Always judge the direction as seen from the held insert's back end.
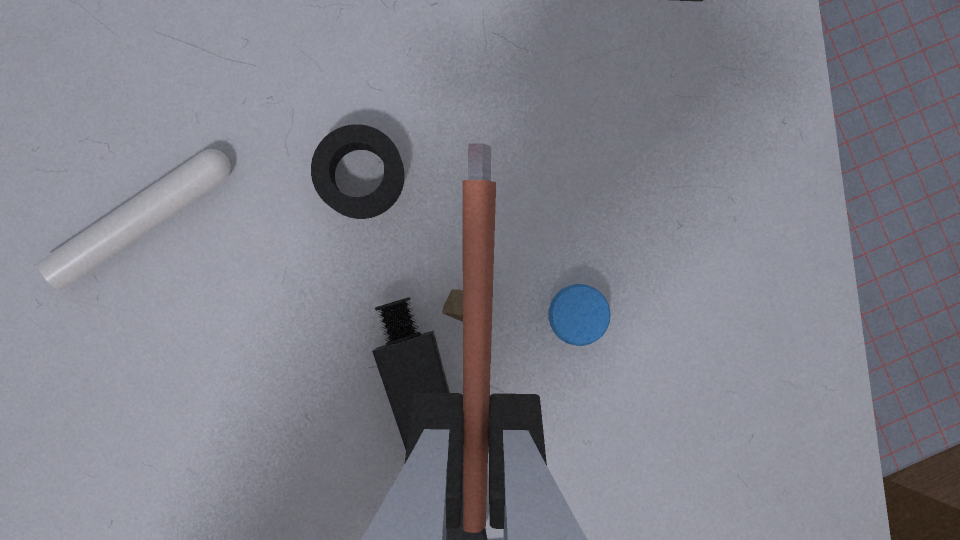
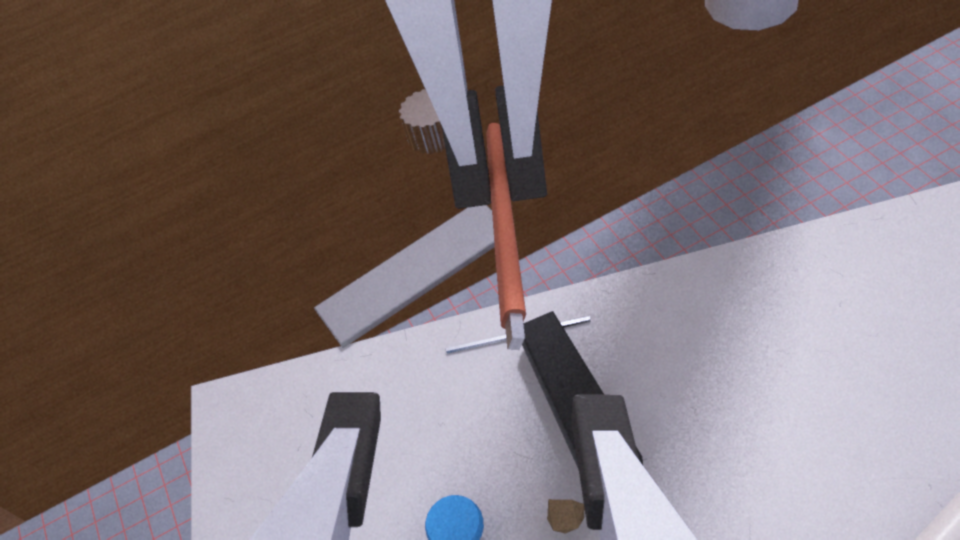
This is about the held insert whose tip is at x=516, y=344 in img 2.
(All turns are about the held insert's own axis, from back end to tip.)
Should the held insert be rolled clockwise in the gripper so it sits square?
Yes
